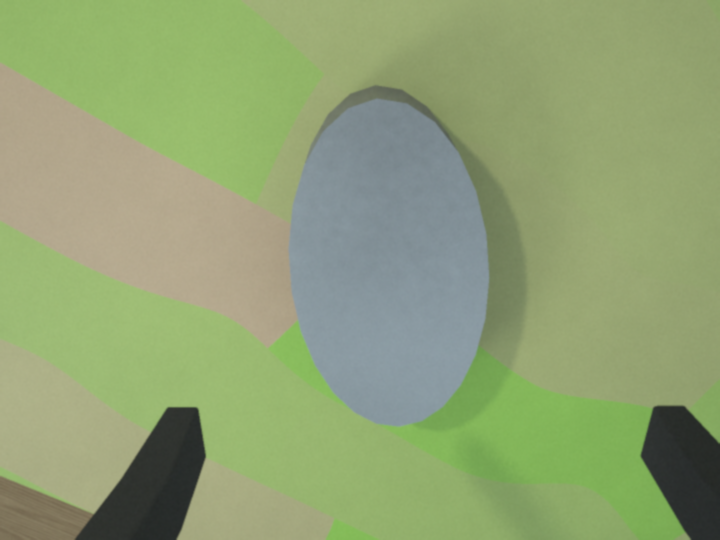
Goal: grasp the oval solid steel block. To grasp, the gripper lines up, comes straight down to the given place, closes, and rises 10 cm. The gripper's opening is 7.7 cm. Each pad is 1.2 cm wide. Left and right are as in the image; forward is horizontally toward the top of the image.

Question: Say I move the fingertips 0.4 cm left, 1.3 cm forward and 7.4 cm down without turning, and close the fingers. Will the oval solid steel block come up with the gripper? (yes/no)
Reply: yes

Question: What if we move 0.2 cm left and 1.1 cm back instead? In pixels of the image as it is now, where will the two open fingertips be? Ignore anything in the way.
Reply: (199, 478) and (624, 478)

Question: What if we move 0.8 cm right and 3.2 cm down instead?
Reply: (272, 333) and (618, 332)
